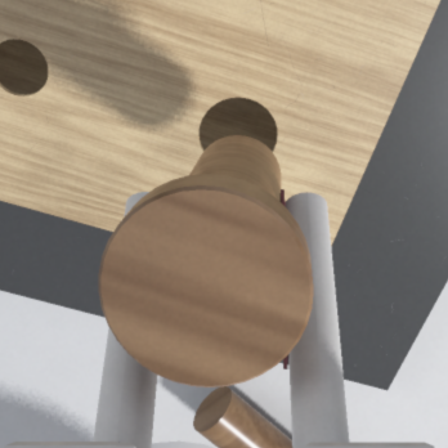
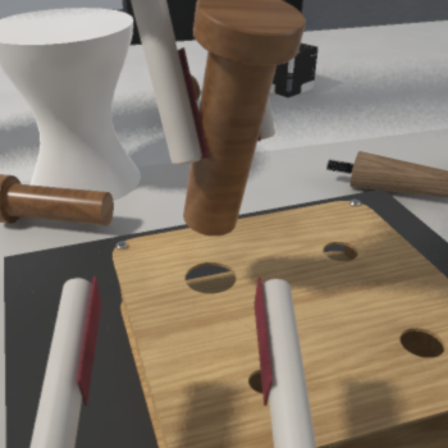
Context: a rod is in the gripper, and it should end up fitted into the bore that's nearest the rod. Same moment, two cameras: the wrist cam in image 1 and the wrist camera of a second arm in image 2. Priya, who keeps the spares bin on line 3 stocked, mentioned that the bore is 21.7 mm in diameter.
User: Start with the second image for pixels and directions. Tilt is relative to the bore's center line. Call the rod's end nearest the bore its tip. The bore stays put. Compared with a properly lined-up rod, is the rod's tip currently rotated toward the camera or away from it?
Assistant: The tip is rotated 8° away from the camera.
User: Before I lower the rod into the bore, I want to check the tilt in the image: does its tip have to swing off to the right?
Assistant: Yes
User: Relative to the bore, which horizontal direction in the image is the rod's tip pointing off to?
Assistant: Left
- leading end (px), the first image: (238, 178)
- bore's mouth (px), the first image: (238, 135)
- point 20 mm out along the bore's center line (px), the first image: (237, 164)
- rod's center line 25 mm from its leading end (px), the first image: (230, 205)
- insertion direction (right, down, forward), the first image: [-0.01, -0.48, 0.88]
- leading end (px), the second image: (210, 218)
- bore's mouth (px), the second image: (210, 277)
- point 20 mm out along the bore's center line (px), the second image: (210, 237)
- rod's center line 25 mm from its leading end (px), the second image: (221, 161)
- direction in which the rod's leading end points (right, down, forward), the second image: [-0.13, 0.65, 0.75]
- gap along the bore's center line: 28.7 mm
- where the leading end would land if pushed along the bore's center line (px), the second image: (210, 277)
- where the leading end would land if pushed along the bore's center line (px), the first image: (238, 134)
